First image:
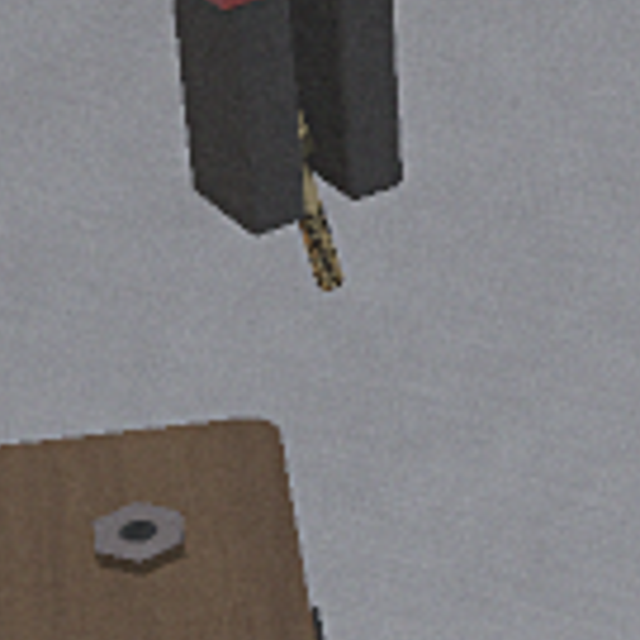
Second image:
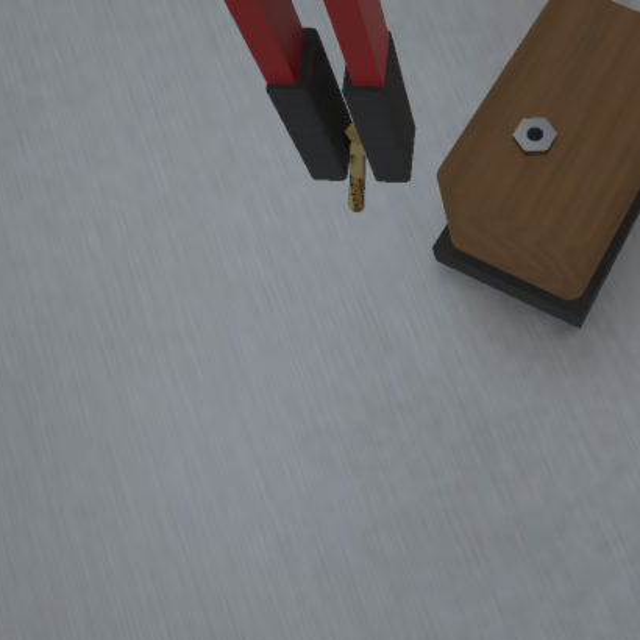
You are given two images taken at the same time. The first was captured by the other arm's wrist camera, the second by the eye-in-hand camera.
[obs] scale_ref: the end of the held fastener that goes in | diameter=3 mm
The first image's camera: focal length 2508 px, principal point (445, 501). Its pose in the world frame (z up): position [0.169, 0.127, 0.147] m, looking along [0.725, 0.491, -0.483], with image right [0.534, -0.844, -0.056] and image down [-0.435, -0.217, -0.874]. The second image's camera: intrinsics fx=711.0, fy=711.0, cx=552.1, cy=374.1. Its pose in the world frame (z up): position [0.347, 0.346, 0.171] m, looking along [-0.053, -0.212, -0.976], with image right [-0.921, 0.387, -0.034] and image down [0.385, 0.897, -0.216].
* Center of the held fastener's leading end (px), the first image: (330, 281)
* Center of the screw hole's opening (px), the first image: (138, 531)
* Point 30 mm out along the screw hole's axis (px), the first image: (100, 249)
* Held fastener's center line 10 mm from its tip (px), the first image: (309, 210)
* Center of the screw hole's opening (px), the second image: (535, 134)
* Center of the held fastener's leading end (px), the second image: (356, 206)
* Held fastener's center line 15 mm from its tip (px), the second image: (358, 157)
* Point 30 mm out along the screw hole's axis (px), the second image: (533, 25)
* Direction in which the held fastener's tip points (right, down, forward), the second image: [-0.26, 0.39, 0.88]
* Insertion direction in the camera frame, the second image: [-0.02, 0.31, 0.95]
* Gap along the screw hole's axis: 4.2 mm
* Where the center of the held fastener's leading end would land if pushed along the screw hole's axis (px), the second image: (361, 217)
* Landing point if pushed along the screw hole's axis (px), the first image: (333, 316)
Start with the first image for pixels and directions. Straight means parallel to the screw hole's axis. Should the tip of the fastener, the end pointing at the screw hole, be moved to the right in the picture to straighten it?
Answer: No
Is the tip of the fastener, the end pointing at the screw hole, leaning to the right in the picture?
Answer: Yes
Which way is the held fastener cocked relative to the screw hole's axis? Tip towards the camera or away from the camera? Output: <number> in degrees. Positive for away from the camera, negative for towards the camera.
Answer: 12
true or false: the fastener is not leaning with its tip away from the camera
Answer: false
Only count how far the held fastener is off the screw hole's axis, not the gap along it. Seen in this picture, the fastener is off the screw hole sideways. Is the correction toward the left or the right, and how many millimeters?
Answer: Toward the left, 21.3 mm
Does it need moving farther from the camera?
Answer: No.
